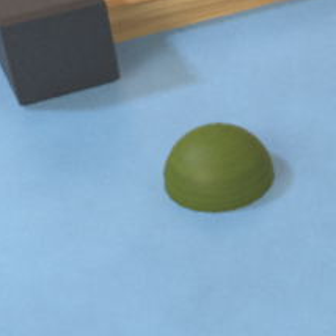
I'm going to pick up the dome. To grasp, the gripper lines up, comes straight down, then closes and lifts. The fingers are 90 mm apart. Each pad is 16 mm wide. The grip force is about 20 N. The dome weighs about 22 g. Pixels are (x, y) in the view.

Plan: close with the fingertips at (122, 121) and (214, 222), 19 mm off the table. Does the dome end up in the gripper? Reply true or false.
false
